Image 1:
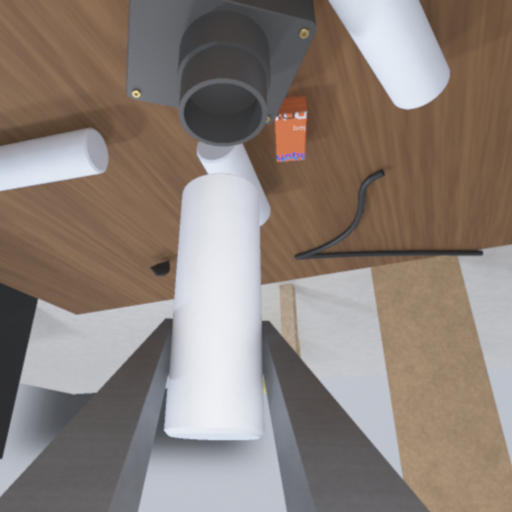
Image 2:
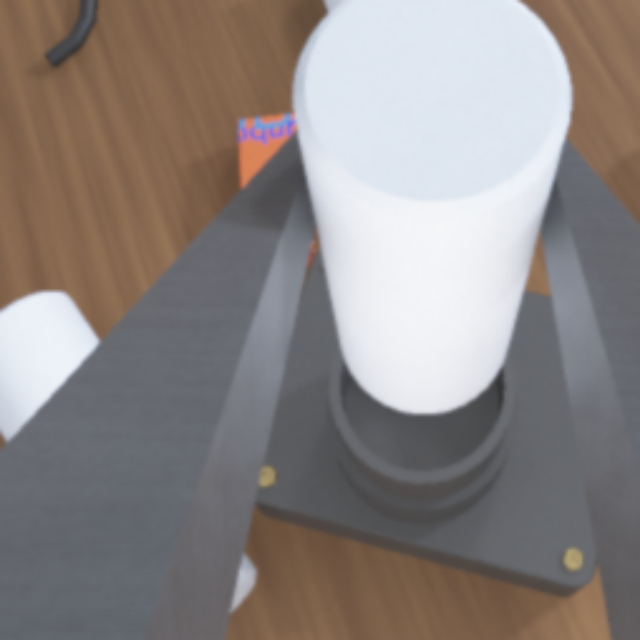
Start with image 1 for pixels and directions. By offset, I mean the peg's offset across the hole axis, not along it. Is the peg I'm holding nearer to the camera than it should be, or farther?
It's nearer than it should be.

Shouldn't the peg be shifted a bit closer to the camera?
No

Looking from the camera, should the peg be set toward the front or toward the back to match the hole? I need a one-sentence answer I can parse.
It should be set toward the back.
